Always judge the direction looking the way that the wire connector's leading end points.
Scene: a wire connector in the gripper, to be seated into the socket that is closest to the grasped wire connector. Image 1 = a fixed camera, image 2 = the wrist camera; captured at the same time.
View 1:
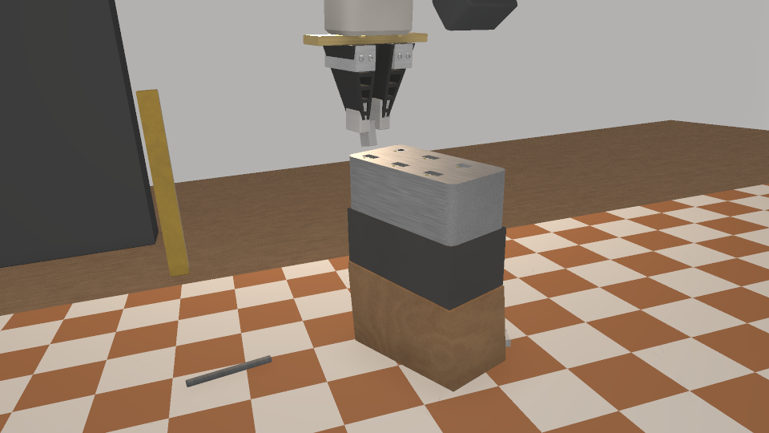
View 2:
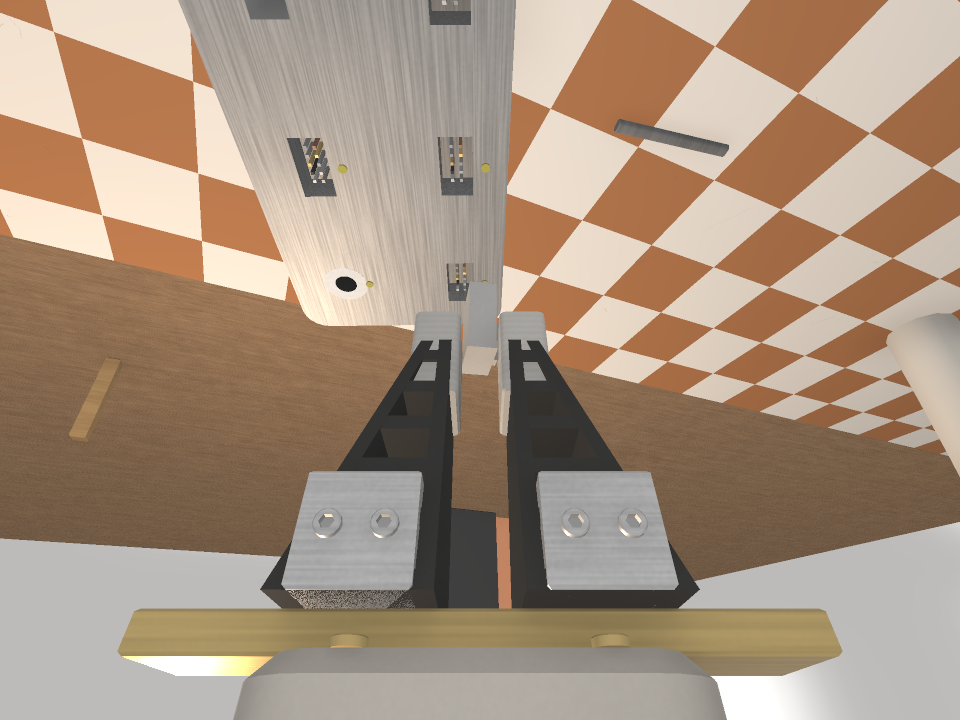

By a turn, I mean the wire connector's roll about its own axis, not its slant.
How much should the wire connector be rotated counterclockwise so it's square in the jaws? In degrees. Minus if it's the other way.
8

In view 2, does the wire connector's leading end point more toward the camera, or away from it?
away
